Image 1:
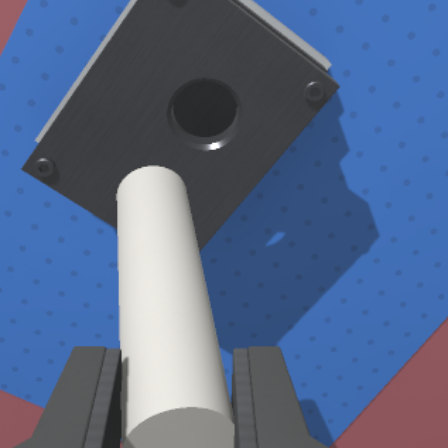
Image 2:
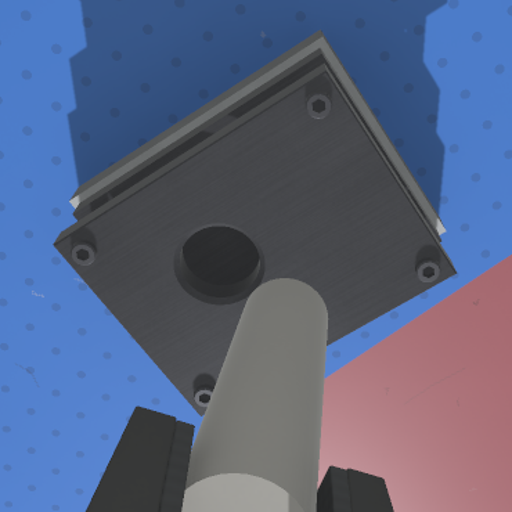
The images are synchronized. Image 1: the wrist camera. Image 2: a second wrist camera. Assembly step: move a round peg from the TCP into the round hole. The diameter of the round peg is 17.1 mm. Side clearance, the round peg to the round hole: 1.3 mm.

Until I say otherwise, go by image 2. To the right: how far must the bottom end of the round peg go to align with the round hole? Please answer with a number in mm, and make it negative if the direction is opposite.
-15.4
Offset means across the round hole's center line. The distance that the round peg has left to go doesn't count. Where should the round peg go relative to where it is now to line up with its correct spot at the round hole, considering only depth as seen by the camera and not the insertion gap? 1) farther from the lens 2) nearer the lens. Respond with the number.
1
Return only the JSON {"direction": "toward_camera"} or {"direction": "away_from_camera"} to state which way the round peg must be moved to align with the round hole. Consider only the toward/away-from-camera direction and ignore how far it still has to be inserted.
{"direction": "away_from_camera"}
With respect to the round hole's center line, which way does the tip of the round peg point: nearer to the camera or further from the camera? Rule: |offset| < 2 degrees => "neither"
further
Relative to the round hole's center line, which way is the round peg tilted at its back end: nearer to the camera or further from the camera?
nearer
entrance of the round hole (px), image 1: [205, 114]
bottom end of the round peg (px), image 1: [151, 195]
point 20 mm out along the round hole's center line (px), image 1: [205, 139]
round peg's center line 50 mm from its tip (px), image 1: [170, 356]
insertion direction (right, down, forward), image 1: [-0.02, -0.36, 0.93]
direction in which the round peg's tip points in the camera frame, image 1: [-0.16, -0.48, 0.86]
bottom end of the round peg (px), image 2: [285, 318]
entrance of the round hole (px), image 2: [219, 265]
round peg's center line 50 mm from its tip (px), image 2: [255, 458]
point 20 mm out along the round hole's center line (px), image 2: [212, 307]
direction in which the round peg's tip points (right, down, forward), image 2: [0.07, -0.19, 0.98]
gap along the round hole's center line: 32.7 mm
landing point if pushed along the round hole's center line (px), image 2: [284, 246]
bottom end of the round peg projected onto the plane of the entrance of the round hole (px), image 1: [161, 147]
